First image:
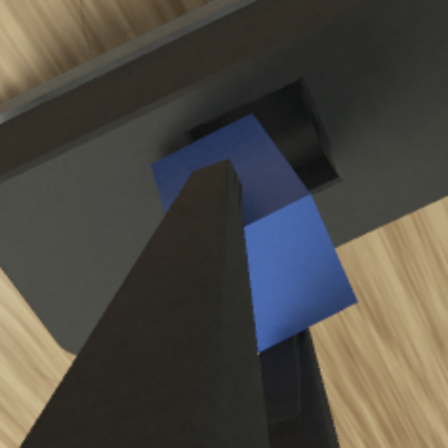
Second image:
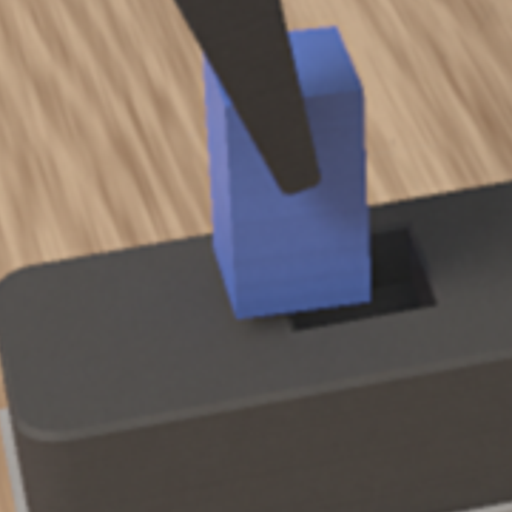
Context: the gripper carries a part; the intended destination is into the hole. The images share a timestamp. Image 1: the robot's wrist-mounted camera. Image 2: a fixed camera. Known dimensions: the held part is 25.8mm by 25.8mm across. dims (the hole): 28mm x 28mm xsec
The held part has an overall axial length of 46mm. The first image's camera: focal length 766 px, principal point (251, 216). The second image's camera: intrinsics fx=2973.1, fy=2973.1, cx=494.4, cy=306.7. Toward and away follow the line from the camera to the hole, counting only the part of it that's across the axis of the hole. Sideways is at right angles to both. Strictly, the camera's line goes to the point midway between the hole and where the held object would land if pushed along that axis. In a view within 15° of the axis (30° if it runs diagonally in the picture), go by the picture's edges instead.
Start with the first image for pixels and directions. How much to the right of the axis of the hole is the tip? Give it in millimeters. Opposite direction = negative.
-11.9
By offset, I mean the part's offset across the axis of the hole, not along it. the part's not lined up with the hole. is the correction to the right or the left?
to the right
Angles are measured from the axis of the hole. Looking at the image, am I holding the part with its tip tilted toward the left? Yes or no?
Yes
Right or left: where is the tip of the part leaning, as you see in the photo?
left
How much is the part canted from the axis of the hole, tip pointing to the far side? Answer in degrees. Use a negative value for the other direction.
3
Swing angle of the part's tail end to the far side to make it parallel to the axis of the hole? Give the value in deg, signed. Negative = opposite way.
3
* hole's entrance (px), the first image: (267, 156)
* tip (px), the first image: (224, 184)
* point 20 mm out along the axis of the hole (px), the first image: (286, 195)
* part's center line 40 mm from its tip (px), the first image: (264, 266)
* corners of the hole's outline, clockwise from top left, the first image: (189, 133), (300, 80), (340, 178), (237, 226)
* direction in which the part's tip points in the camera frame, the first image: [-0.22, -0.43, 0.88]
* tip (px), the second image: (291, 274)
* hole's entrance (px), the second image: (352, 274)
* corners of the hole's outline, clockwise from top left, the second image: (268, 248), (406, 223), (438, 302), (295, 328)
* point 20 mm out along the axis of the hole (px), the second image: (344, 189)
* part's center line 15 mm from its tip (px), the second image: (288, 208)
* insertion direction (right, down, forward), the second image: [0.04, 0.81, 0.59]
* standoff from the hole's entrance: 2.9 mm
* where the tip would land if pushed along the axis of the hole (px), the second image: (292, 286)
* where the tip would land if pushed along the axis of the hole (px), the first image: (222, 179)
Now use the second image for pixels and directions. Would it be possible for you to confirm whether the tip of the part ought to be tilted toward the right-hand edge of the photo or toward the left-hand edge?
It ought to be tilted toward the right-hand edge.
